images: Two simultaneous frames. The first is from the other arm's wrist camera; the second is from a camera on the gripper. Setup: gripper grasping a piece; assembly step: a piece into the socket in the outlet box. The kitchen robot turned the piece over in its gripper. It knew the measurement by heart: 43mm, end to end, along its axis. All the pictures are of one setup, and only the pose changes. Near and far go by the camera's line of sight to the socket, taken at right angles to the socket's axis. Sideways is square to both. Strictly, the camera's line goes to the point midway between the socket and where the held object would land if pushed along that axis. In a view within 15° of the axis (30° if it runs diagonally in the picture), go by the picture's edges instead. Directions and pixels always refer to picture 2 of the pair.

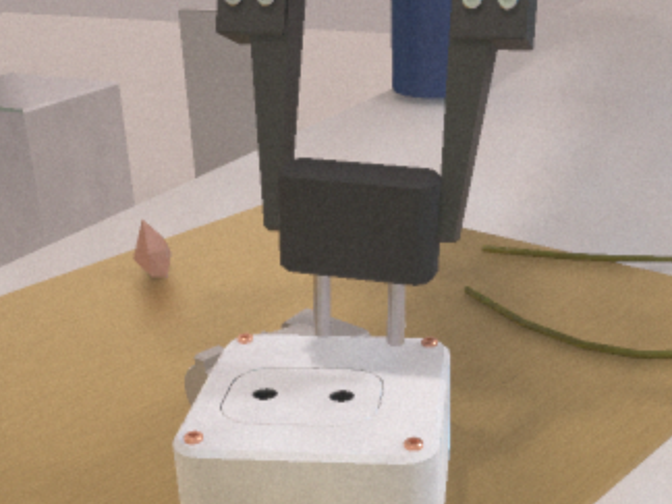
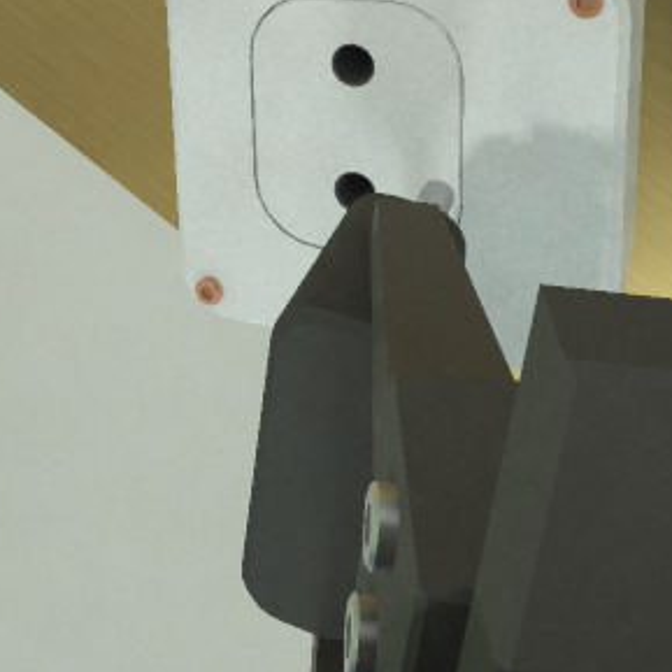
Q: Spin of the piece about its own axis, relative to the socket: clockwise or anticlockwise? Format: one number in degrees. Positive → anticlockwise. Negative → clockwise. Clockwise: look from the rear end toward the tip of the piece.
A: -9

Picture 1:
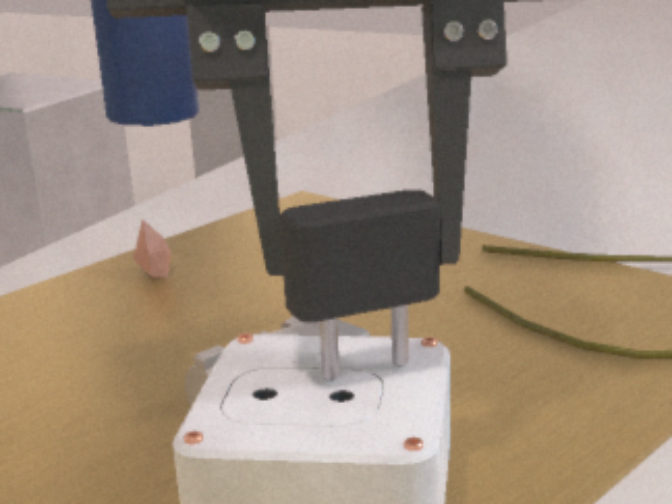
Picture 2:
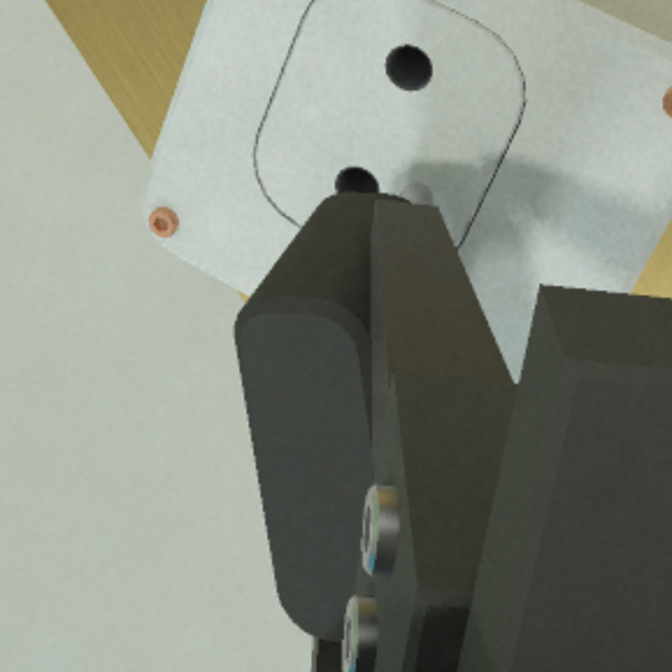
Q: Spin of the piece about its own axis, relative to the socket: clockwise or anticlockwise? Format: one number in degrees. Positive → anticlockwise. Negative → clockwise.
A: 29

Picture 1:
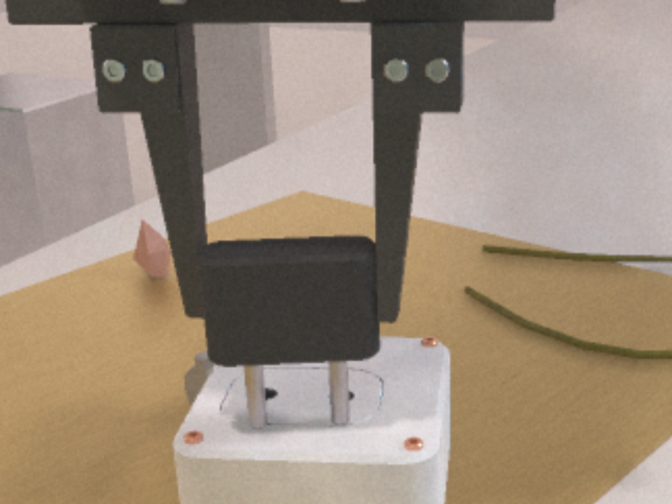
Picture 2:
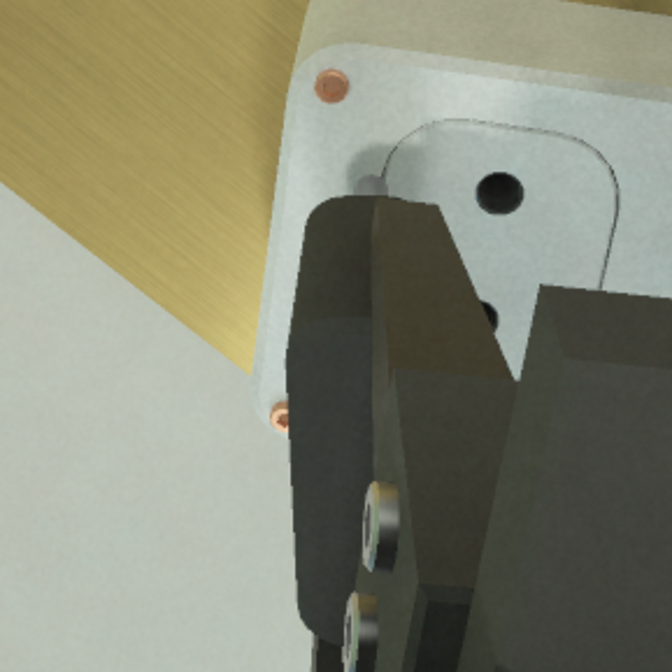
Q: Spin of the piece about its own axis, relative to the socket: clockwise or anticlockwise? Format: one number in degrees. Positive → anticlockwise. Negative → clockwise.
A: 9

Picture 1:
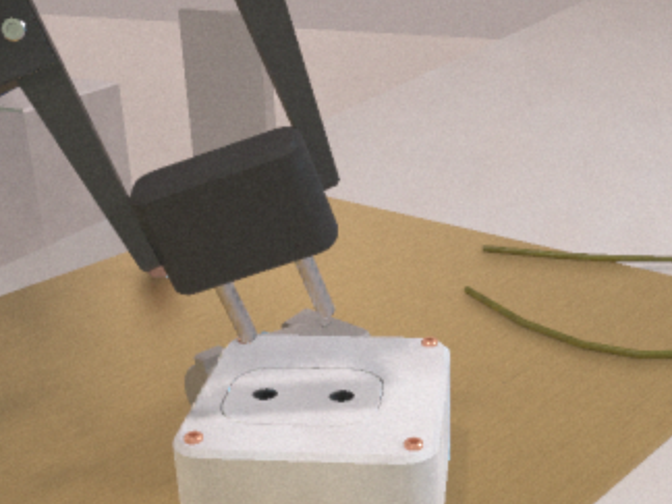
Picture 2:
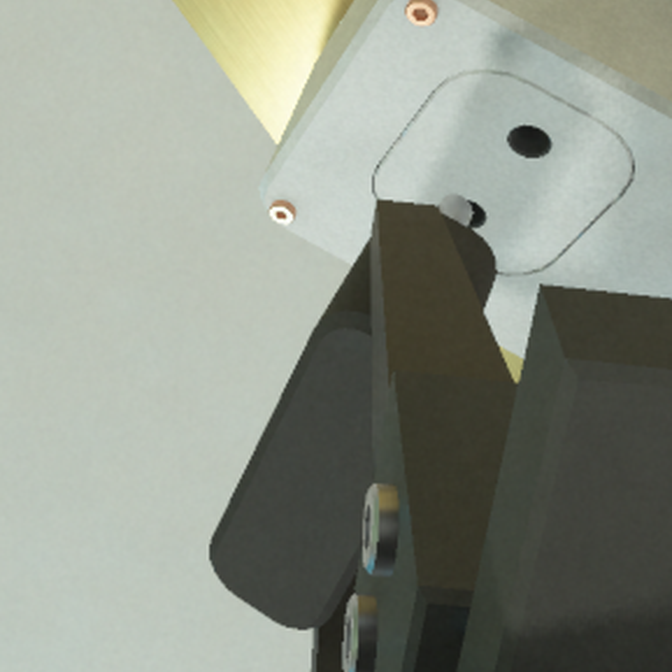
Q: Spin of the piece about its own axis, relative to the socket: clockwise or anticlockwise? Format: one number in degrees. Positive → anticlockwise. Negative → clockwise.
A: 8
